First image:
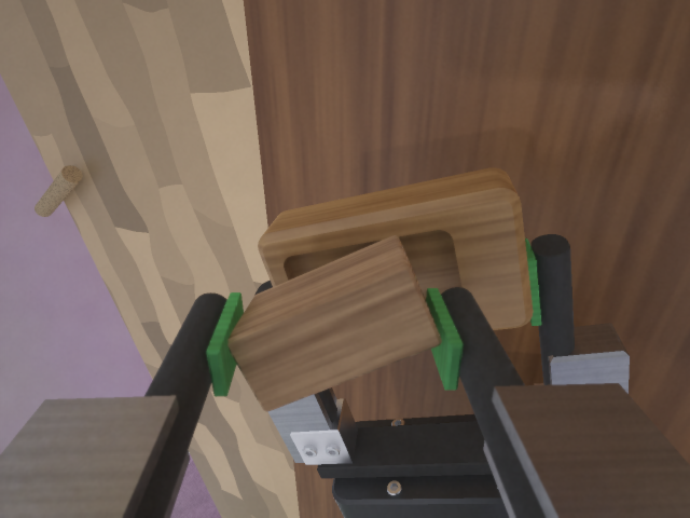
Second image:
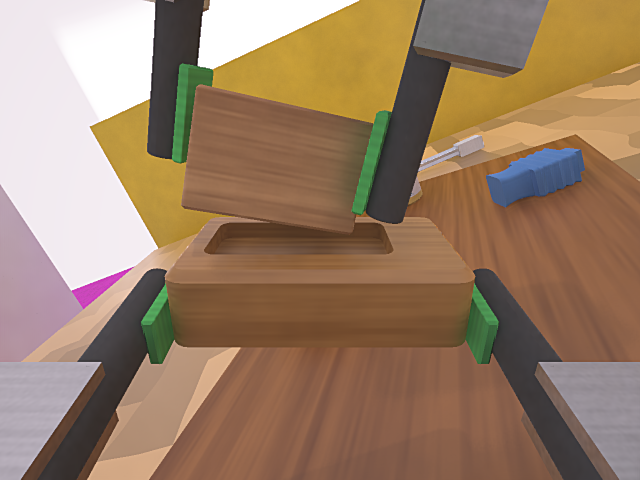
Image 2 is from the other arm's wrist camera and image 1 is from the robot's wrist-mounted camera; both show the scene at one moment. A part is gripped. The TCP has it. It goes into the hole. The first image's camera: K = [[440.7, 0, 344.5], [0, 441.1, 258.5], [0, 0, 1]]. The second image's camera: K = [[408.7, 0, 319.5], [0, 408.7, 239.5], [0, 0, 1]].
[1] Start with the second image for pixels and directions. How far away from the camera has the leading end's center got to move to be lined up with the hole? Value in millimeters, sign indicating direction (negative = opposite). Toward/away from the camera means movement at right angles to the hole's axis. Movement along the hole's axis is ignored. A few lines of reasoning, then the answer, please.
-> The second image: leading end at (268, 215), hole at (300, 236)
The first image: leading end at (338, 296), hole at (371, 282)
Let g be the gap along the axis, d the offset away from the second image's camera, and s the offset to the right in the second image
s ≈ -7.0 mm
In the second image it looks 4.8 mm out along the axis: 0.93 g + 0.36 d + 0.01 s = 4.8
In the first image it looks 4.8 mm out along the axis: 0.53 g - 0.73 d - 0.43 s = 4.8
Solving: g = 4.8 mm, d = 1.1 mm
Answer: -1.1

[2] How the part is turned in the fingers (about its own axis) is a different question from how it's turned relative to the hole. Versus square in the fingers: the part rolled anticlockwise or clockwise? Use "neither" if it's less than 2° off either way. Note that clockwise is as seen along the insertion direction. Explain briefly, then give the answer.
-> Across its leading end, its midline runs from (188, 202) to (341, 227)
Square in the fingers, that would run from (198, 199) to (342, 233)
So it's rolled about 24° anticlockwise
Answer: anticlockwise

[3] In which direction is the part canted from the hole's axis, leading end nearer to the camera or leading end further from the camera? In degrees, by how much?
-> nearer, 9°

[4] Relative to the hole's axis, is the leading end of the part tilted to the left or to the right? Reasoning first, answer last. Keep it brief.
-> Leading end at (268, 215)
20 mm back along its center line: (283, 124)
If it were straight, that would be at (263, 122)
The difference has a component of 20.1 px to the right
At about 4.84 px/mm, that's 20.1 / 4.84 = 4.2 mm
Its tail end leans asin(4.2 / 20) = 12° that way, so its leading end points to the left
Answer: left

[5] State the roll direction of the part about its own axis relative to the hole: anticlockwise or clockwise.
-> anticlockwise

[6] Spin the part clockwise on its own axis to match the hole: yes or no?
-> yes
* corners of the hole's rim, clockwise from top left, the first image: (280, 257), (450, 227), (465, 307), (306, 327)
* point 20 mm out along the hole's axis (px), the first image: (359, 335)
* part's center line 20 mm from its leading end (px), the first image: (333, 335)
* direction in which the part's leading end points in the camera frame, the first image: [0.03, -0.28, 0.96]
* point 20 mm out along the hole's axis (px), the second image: (298, 146)
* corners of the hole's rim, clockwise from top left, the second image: (222, 222), (381, 222), (396, 254), (200, 254)
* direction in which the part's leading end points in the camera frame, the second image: [-0.19, 0.96, 0.20]
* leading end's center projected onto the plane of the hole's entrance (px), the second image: (269, 236)
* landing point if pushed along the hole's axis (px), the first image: (342, 285)

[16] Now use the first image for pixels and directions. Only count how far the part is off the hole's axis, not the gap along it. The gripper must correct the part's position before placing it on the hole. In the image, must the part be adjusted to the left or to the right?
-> To the right

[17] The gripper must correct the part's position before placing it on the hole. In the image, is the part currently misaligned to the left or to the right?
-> To the left

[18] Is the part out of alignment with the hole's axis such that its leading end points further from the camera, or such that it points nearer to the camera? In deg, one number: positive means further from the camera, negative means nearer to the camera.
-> 14

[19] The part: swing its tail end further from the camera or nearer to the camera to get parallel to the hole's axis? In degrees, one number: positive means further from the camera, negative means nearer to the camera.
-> 14
